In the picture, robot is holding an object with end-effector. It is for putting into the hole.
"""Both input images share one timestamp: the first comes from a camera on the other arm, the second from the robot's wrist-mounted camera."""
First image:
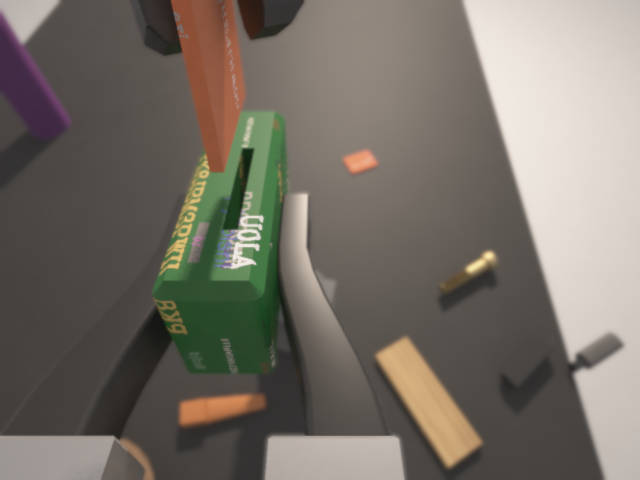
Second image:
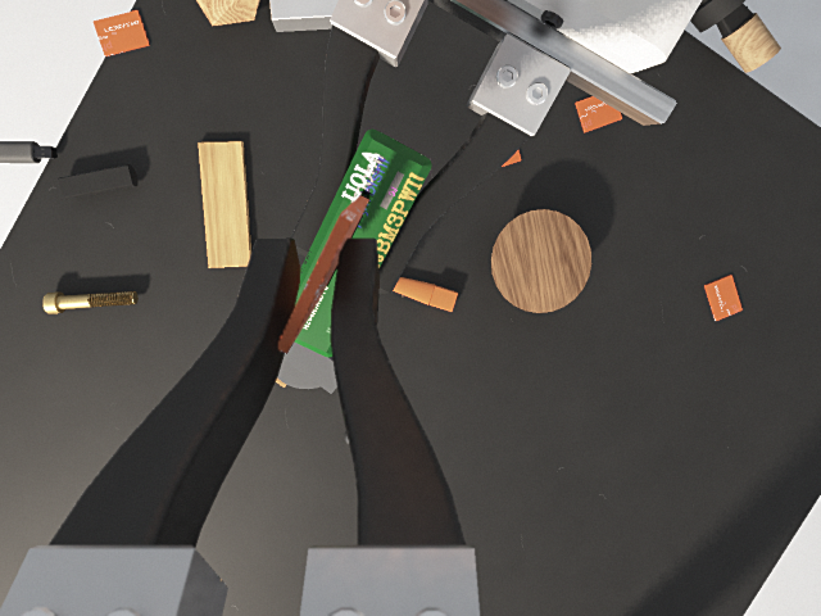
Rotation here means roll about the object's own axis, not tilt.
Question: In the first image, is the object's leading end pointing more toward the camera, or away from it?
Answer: Away

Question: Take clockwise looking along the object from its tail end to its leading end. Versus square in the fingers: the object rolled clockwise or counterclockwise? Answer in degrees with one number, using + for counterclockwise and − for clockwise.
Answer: -28
